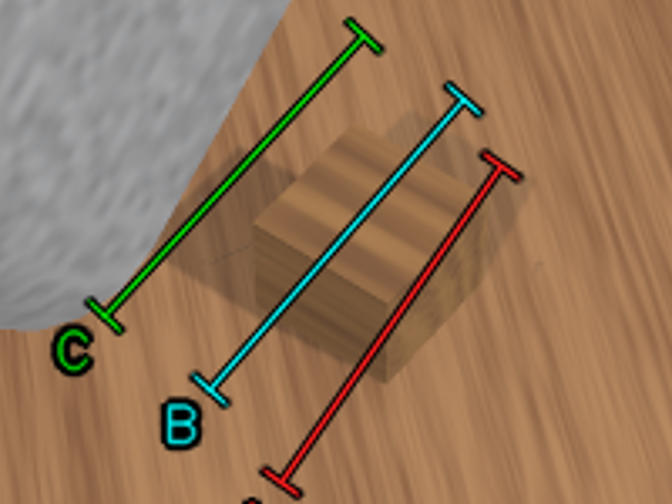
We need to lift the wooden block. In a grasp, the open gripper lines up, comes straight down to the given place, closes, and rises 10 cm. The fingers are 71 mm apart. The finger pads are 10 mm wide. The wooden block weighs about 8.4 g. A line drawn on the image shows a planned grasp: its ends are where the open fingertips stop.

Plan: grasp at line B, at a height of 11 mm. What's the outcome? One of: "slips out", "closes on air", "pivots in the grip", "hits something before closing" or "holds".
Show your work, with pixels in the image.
Open fingertips: (210, 389) and (463, 99)
Way in: clear.
The fingers overlap it by 10 mm from their tips.
Width at the pads: 25 mm
Once gripped, the pads press on it head-on.
Weight: about 8.4 g
Center of mass: (370, 252), 5 mm horizontally from the middle of where it's gripped
The pads can hold that.
Answer: holds
